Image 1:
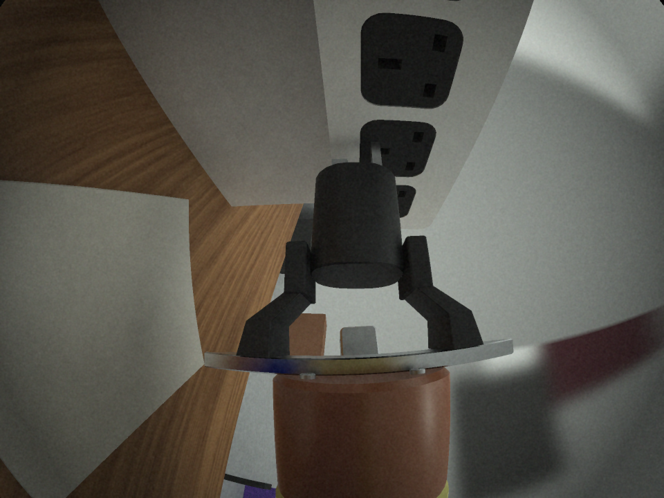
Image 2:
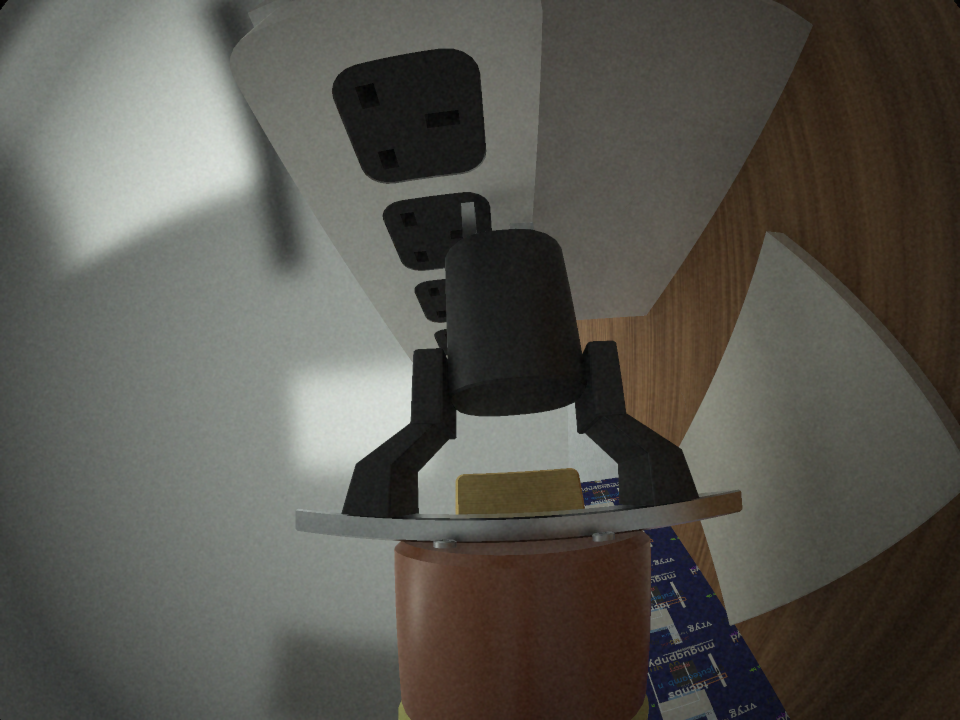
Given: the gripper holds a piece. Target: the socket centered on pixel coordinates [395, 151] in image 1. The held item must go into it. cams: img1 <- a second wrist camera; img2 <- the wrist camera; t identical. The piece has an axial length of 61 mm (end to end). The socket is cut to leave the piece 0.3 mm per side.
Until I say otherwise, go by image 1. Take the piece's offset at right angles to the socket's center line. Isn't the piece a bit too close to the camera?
No
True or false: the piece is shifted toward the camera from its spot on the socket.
False
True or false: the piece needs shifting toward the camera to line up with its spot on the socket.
True
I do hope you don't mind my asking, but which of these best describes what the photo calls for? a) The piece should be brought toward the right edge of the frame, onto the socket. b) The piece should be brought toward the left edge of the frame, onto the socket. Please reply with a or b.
a
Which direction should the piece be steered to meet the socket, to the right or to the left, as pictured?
It should be steered to the right.
